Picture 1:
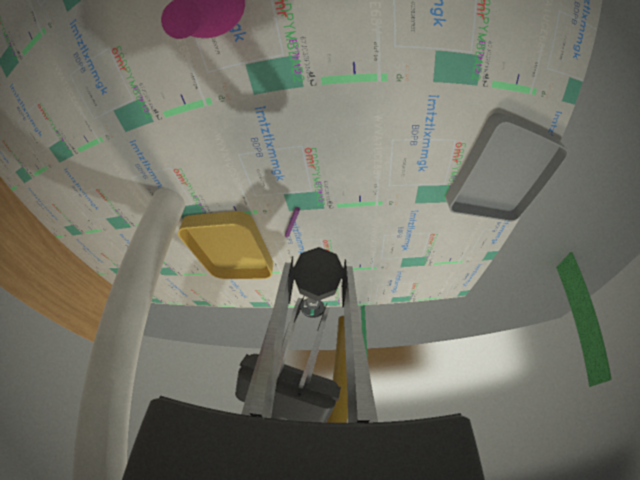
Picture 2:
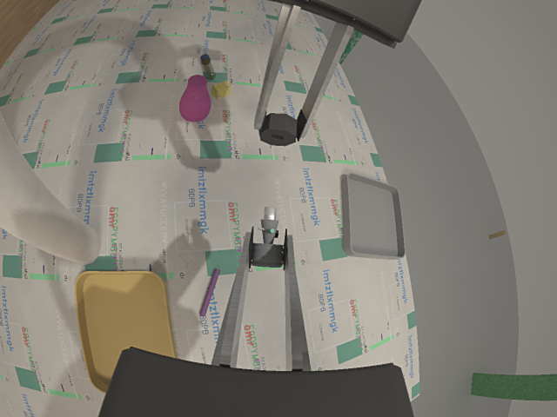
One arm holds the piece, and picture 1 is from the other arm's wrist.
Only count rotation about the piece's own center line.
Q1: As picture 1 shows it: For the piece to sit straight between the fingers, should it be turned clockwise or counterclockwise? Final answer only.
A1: Clockwise
